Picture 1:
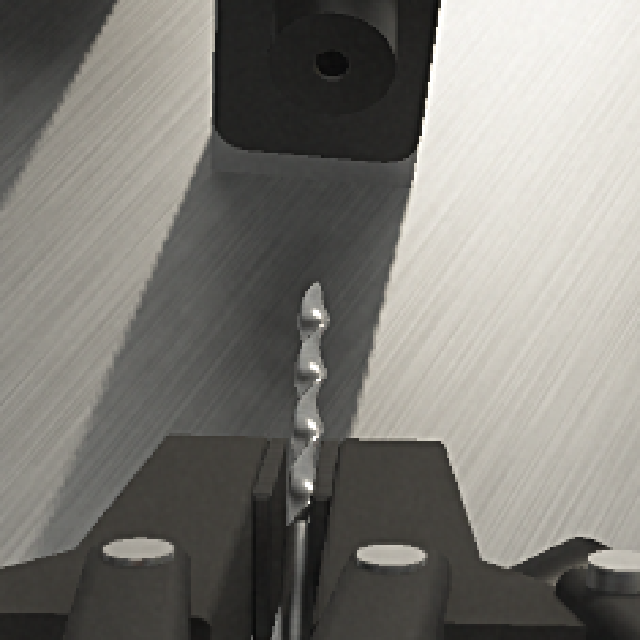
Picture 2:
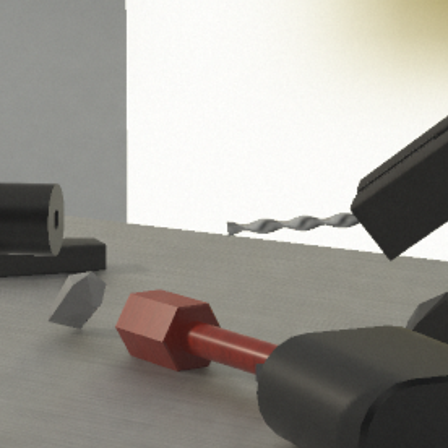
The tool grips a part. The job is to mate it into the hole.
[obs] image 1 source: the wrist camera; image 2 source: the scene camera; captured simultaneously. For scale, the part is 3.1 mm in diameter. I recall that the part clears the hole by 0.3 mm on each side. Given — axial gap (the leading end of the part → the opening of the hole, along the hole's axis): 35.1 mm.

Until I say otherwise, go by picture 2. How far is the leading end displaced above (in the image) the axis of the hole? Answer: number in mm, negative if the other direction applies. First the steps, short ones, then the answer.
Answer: Leading end at (227, 228), hole at (56, 219)
Gap along the axis ≈ 35.1 mm
Pushed straight in, it lands at (56, 223)
Its miss has a component of 4.2 px toward the bottom of the picture
Scale that way ≈ 4.92 px/mm
Offset = 4.2 / 4.92 = 0.9 mm
Answer: -0.9
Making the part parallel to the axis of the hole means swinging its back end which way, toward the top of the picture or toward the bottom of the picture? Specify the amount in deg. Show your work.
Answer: Leading end at (227, 228)
20 mm back along its center line: (328, 221)
If it were straight, that would be at (328, 231)
The difference has a component of 10.1 px toward the top of the picture
At about 5.08 px/mm, that's 10.1 / 5.08 = 2.0 mm
Its back end leans asin(2.0 / 20) = 6° that way, so its leading end points toward the bottom of the picture
Answer: Down, 6°
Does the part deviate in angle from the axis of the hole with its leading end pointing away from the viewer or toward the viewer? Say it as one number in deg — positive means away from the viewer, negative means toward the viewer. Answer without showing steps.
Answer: 1
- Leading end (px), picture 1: (315, 293)
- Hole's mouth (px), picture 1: (332, 65)
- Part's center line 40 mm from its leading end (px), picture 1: (297, 594)
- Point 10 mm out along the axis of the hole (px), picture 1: (328, 124)
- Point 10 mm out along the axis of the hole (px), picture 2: (104, 221)
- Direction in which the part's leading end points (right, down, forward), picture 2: [-0.97, 0.09, 0.24]
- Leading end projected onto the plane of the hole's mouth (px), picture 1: (329, 71)
